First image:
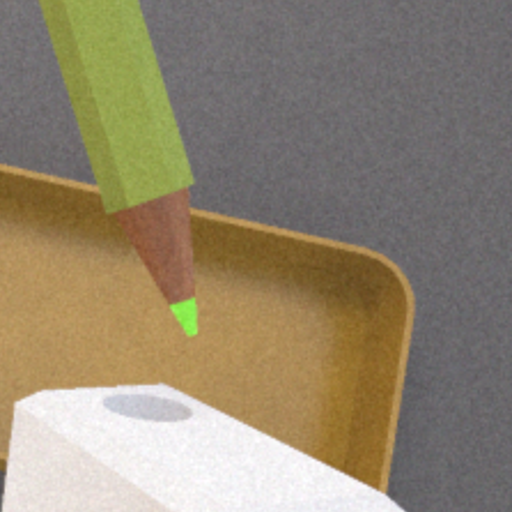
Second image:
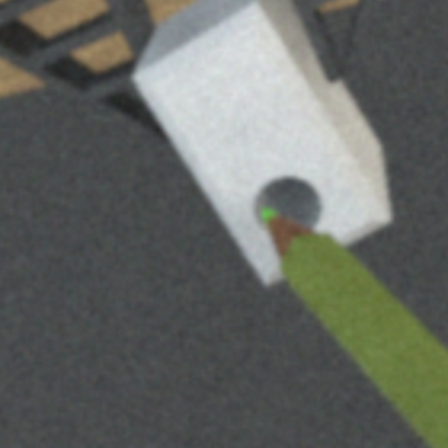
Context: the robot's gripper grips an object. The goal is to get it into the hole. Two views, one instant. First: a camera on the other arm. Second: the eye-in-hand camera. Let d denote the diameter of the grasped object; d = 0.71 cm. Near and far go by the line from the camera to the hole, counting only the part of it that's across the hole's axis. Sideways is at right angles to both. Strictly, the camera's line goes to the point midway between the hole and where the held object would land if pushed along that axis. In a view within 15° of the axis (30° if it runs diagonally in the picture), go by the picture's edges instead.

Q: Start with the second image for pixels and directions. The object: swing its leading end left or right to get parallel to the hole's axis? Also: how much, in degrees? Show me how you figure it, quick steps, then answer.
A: Leading end at (265, 211)
30 mm back along its center line: (390, 346)
If it were straight, that would be at (252, 324)
The difference has a component of 140.8 px right
At about 11.36 px/mm, that's 140.8 / 11.36 = 12.4 mm
Its rear end leans asin(12.4 / 30) = 24° that way, so its leading end points left
Answer: 24° right
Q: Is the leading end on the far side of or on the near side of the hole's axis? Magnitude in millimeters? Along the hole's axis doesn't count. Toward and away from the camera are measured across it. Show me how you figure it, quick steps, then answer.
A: The second image: leading end at (265, 211), hole at (287, 208)
The first image: leading end at (192, 334), hole at (147, 407)
Let g be the gap along the axis, d the offset away from the second image's camera, and s the offset to the right in the second image
s ≈ -2.5 mm
In the second image it looks 0.5 mm out along the axis: 0.34 g + 0.94 d + 0.02 s = 0.5
In the first image it looks 6.8 mm out along the axis: 0.95 g + 0.3 d - 0.01 s = 6.8
Solving: g = 7.8 mm, d = -2.3 mm
Answer: 2.3 mm to the near side
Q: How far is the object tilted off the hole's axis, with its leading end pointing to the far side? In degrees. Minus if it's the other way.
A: -5
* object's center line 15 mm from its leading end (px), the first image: (140, 169)
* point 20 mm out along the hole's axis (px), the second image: (283, 274)
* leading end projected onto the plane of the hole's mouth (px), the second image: (267, 188)
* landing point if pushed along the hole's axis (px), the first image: (176, 418)
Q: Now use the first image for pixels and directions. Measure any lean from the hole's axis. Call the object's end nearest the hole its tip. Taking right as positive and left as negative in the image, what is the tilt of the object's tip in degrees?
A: 25°
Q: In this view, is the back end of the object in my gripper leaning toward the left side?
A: Yes
